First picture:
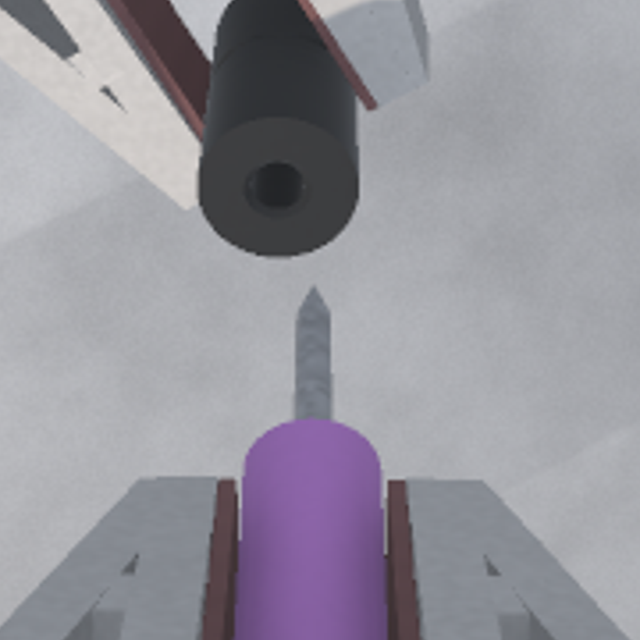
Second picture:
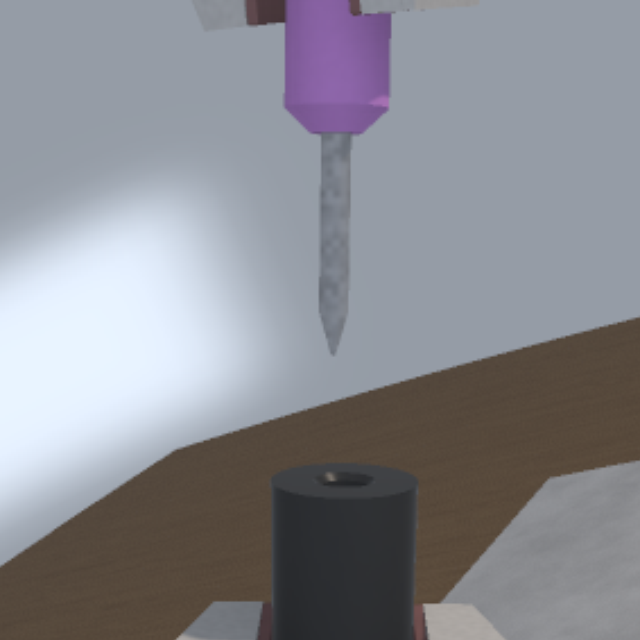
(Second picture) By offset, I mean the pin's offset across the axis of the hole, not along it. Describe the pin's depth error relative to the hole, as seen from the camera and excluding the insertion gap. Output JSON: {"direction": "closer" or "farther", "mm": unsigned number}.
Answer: {"direction": "farther", "mm": 3.1}
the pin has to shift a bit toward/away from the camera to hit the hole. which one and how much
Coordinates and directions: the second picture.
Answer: toward, 3.1 mm
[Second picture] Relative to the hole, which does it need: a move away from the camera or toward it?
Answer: toward
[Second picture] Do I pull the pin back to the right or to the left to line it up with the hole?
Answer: right
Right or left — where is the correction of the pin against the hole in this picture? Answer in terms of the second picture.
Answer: Right
